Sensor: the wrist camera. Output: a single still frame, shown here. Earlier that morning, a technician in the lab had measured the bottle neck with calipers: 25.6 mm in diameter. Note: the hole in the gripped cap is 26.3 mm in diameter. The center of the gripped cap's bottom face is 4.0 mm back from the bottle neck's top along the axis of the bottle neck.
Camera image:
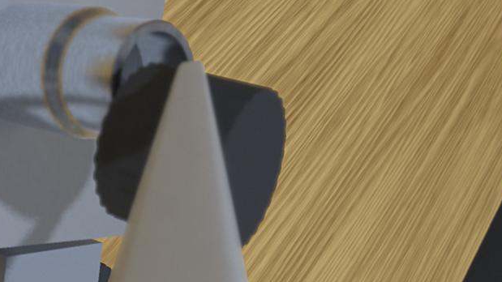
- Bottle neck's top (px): x=157, y=81
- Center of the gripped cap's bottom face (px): x=142, y=140
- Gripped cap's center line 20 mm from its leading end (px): x=231, y=166
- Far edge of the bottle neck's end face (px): x=193, y=89
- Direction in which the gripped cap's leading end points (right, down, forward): [-0.87, -0.22, 0.44]
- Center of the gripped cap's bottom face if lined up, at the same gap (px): x=171, y=83
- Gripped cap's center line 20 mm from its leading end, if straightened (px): x=221, y=157
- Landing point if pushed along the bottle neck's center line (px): x=128, y=137

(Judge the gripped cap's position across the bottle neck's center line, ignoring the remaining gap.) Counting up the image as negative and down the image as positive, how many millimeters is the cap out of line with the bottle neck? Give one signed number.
+12.4 mm

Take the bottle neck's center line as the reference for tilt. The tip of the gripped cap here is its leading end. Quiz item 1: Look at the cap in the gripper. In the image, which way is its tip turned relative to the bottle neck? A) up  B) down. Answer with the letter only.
A

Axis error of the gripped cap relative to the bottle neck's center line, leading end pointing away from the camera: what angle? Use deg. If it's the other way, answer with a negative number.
-13

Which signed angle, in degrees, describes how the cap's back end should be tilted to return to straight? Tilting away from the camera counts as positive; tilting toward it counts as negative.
-13°

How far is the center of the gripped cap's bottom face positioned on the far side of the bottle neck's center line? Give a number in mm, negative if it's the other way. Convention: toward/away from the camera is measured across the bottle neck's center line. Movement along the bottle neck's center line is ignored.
-5.6

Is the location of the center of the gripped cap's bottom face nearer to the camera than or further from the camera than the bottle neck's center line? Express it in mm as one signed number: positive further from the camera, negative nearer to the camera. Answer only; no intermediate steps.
-5.6
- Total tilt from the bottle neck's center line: 14°
